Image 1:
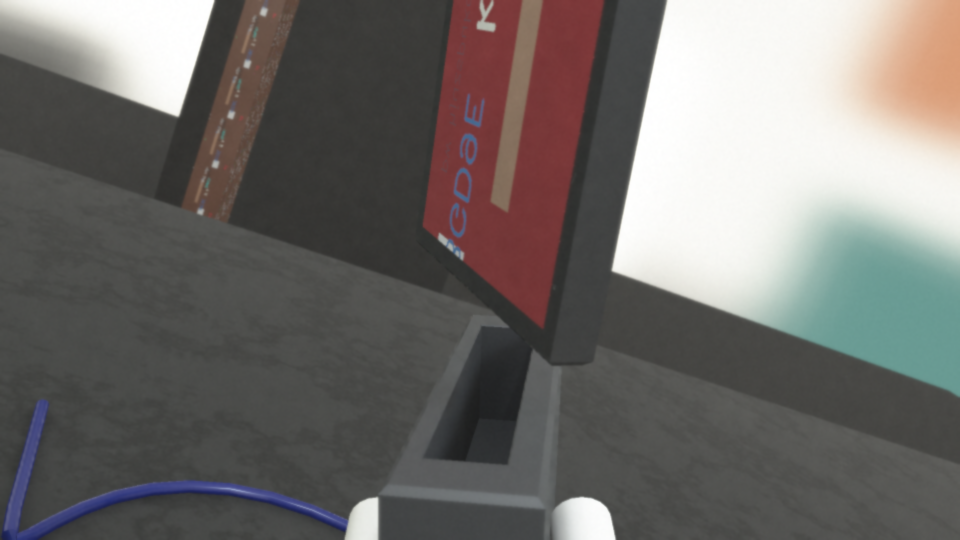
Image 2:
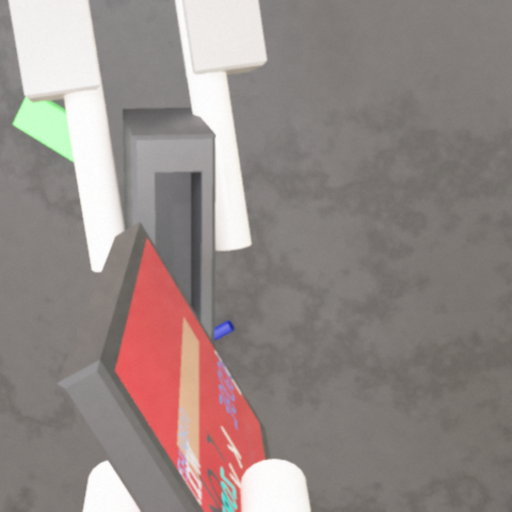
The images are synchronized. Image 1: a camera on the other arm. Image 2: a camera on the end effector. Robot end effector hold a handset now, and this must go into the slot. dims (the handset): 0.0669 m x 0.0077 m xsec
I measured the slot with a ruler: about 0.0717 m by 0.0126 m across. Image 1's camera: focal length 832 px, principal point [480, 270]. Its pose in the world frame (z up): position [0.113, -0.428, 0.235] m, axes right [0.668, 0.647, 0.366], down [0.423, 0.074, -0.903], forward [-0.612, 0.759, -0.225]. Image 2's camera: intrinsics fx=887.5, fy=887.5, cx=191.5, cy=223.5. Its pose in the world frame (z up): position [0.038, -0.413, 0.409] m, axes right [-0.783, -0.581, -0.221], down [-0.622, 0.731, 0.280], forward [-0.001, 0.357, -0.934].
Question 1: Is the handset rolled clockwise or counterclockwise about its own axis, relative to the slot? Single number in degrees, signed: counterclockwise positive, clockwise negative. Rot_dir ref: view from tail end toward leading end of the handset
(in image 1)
+30
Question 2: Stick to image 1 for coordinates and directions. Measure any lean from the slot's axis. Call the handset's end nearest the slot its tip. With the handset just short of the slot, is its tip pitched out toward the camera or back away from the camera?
Back away from the camera
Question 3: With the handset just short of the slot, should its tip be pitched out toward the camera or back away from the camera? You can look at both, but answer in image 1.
Out toward the camera
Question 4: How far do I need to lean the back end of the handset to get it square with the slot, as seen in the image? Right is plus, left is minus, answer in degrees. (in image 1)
-7°
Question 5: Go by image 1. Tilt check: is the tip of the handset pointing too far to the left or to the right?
left
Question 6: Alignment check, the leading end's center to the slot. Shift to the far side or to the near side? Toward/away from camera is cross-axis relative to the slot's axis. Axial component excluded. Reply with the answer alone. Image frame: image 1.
Near side
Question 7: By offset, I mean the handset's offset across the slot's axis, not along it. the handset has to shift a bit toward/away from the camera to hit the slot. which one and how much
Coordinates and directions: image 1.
toward, 5 mm
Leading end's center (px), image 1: [487, 294]
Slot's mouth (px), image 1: [491, 378]
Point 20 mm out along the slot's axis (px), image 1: [494, 274]
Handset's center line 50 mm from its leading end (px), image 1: [532, 23]
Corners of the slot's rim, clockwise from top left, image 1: [481, 324], [536, 328], [507, 464], [422, 457]
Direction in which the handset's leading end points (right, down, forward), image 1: [-0.15, 0.95, 0.28]
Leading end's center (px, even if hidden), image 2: [191, 333]
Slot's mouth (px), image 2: [179, 297]
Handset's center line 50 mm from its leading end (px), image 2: [190, 413]
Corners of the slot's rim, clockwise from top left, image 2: [155, 173], [201, 172], [200, 411], [158, 413]
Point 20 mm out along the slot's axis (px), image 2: [187, 324]
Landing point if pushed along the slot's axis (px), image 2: [185, 313]
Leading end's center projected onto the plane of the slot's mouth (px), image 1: [485, 369]
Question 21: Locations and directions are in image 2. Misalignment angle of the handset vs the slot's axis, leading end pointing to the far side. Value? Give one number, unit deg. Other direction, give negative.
+5
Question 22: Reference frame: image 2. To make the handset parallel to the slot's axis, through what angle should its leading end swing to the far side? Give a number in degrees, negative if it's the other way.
-5
